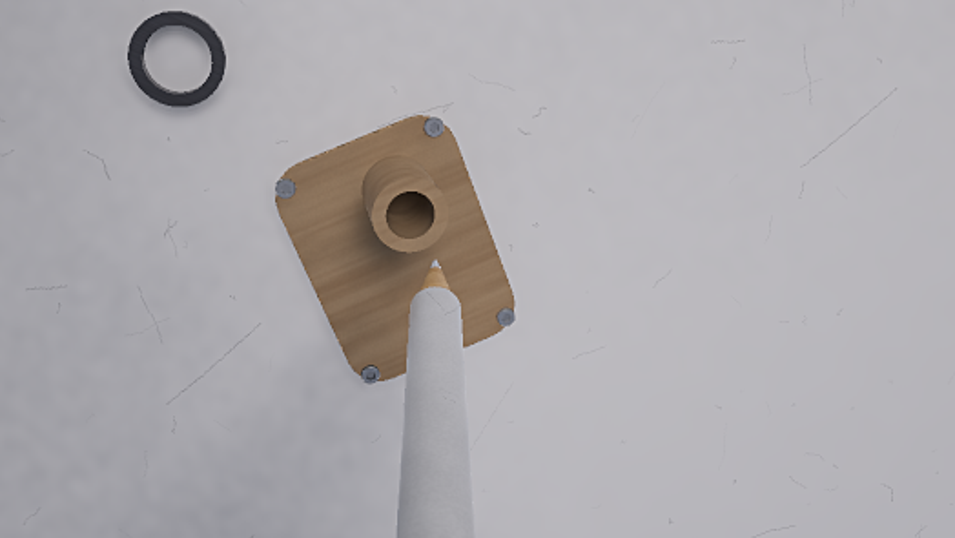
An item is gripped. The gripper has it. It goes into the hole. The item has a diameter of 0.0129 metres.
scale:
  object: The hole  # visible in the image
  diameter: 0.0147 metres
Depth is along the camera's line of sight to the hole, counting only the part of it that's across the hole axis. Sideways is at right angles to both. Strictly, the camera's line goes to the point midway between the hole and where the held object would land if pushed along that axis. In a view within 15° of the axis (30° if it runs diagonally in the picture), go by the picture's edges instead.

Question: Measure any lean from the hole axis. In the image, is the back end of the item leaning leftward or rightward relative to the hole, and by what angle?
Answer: Leftward, 11°
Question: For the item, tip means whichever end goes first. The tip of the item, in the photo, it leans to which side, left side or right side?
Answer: right
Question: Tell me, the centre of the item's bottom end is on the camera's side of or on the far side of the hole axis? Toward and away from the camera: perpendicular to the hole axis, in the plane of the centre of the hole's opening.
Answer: Far side
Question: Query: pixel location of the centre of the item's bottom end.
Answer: (435, 262)
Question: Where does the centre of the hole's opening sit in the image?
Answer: (410, 215)
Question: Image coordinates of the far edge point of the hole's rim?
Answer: (421, 235)
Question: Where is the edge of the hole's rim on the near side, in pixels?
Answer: (399, 194)
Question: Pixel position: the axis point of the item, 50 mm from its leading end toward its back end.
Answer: (435, 348)
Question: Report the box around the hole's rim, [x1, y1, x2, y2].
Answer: [385, 191, 434, 239]
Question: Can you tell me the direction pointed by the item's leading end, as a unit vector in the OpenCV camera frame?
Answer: [0.01, -0.37, 0.93]
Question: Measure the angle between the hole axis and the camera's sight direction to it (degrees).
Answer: 18°
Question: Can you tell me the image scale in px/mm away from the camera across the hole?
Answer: 3.2
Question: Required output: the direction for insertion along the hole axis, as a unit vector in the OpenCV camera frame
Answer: [-0.16, -0.30, 0.94]
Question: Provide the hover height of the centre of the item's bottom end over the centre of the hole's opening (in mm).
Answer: 13 mm
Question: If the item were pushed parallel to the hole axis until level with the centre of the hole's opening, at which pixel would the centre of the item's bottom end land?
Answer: (427, 247)
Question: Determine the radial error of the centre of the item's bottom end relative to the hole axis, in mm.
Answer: 12 mm
